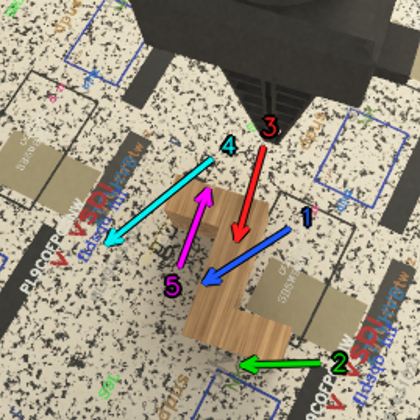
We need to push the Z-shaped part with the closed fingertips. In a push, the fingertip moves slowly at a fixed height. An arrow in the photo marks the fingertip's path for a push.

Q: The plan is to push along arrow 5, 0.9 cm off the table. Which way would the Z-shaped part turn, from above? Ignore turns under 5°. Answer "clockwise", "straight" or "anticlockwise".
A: clockwise
